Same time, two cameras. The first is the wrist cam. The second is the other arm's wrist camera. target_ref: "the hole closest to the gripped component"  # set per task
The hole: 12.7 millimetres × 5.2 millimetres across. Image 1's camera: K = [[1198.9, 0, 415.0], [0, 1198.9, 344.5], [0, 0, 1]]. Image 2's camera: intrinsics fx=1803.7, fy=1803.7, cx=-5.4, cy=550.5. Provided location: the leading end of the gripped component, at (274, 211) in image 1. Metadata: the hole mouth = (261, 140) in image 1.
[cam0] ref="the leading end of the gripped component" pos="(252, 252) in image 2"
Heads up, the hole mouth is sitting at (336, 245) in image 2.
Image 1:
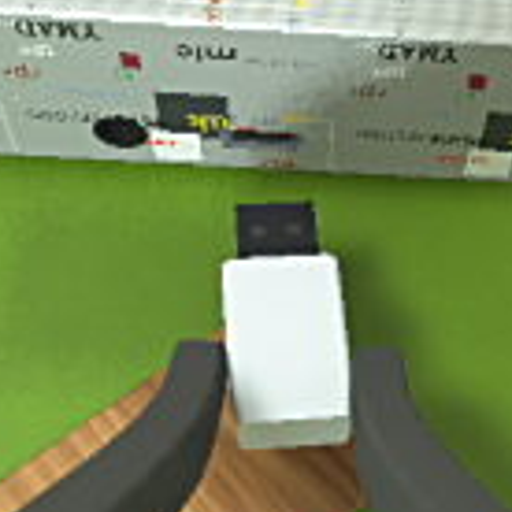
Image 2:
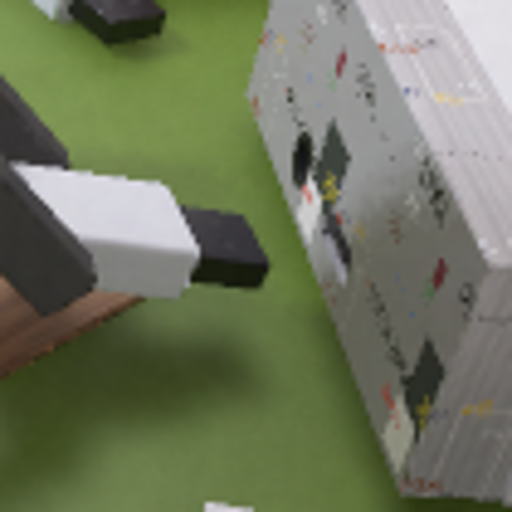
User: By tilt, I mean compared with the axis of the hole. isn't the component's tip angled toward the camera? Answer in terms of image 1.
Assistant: no

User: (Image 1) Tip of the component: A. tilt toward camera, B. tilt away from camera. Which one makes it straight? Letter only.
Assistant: A

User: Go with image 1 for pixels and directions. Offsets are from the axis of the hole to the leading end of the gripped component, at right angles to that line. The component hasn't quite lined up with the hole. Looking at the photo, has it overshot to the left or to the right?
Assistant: It has overshot to the right.

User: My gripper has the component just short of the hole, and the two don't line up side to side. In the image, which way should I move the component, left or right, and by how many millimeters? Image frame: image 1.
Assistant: Left, 2.7 mm

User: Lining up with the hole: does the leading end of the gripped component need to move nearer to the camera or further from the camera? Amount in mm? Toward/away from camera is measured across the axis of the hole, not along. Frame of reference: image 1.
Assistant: 0.2 mm nearer

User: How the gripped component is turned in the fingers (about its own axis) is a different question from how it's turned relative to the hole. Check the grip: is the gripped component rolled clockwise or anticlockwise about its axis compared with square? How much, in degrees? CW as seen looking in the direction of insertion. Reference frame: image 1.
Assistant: 1° anticlockwise
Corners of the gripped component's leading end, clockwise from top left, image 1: (234, 203), (313, 199), (312, 218), (235, 222)
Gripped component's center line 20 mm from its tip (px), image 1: (284, 317)
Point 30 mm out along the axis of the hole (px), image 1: (249, 310)
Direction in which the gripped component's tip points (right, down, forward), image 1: [-0.14, -0.83, 0.54]
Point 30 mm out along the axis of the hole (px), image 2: (126, 231)
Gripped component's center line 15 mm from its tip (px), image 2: (153, 239)
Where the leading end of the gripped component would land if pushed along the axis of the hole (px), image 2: (340, 258)
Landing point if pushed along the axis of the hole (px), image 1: (278, 142)

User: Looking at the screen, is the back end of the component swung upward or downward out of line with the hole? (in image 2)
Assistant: upward
